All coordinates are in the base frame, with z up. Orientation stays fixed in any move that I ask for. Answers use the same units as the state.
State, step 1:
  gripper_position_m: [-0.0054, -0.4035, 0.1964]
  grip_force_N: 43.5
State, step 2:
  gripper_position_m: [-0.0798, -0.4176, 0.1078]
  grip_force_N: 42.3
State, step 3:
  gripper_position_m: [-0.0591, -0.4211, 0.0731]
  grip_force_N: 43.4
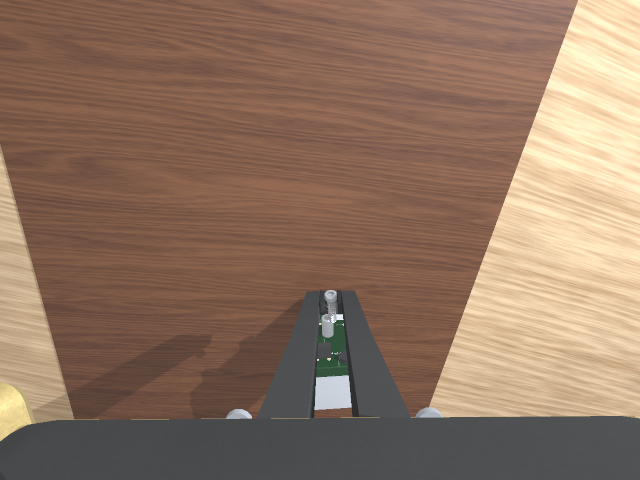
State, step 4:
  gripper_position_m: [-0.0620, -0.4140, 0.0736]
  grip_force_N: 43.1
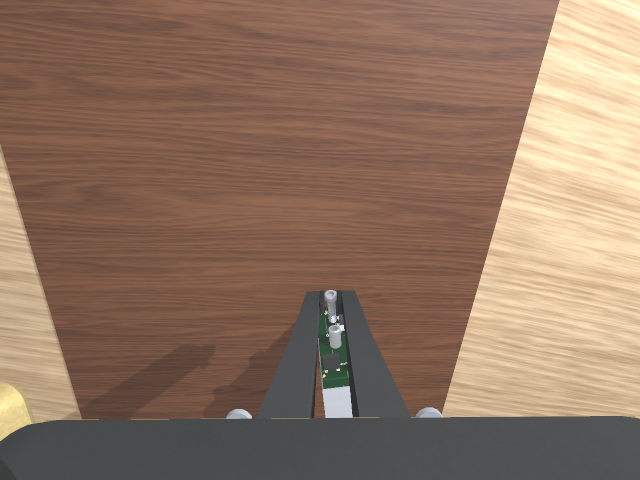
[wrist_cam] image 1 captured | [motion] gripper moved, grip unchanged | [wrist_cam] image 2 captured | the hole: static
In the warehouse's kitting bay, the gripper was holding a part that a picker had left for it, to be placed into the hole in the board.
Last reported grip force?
43.1 N
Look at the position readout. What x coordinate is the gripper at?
-0.0620 m
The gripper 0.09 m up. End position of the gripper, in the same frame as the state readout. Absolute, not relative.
[-0.0620, -0.4140, 0.1636]
